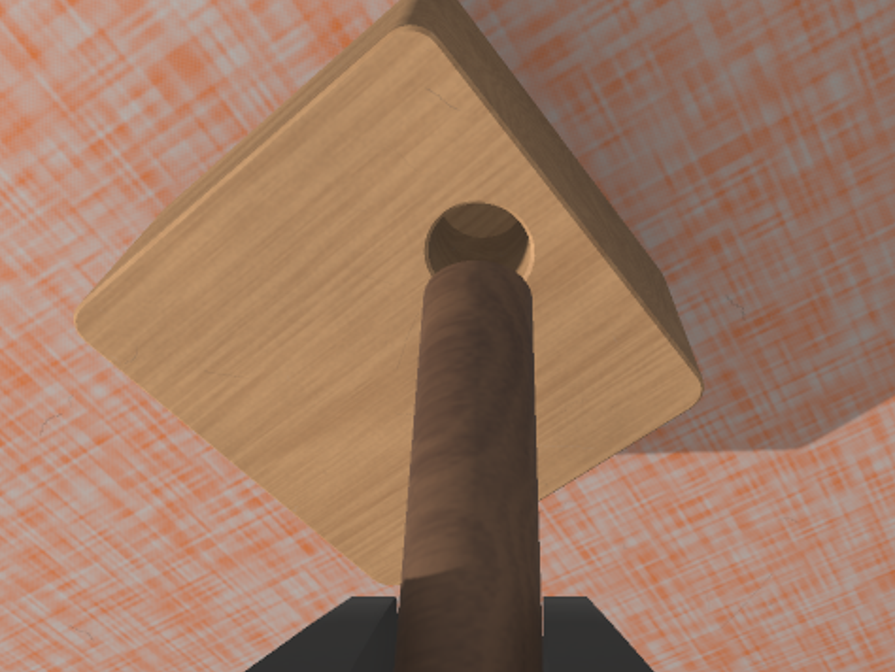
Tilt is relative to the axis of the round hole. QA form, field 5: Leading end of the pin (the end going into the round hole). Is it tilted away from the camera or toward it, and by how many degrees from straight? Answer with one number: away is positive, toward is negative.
-19°

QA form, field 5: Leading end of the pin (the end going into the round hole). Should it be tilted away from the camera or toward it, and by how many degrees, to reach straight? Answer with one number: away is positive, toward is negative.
19°

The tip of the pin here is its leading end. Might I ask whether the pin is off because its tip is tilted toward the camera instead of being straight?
Yes
